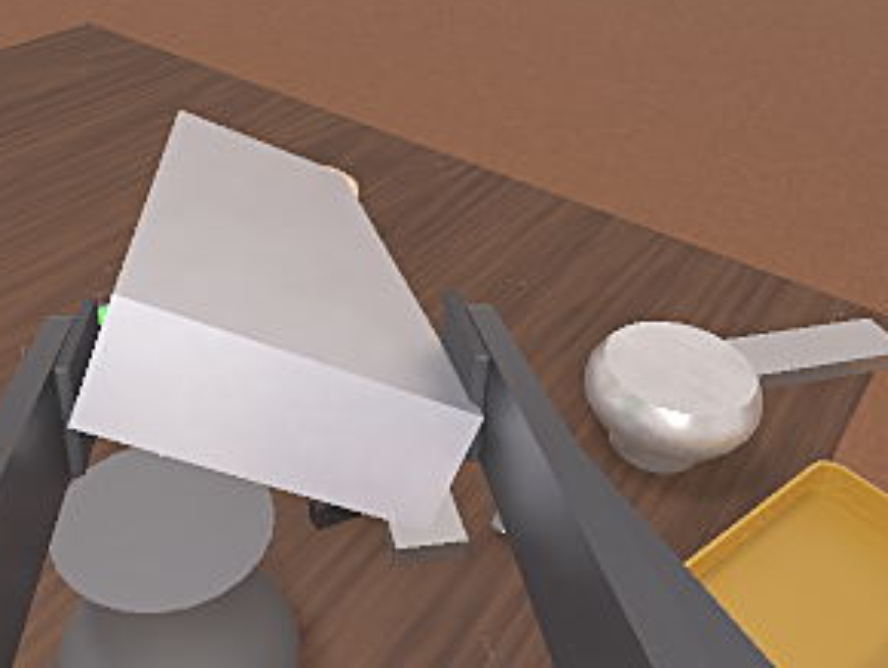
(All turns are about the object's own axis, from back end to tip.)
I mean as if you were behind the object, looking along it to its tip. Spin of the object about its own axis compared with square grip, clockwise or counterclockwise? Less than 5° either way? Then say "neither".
Clockwise
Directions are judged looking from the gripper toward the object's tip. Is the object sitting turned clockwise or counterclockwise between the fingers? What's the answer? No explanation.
Clockwise
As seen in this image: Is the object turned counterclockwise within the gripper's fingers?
No
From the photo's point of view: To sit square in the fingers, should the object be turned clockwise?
No
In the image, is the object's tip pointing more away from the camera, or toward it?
Away
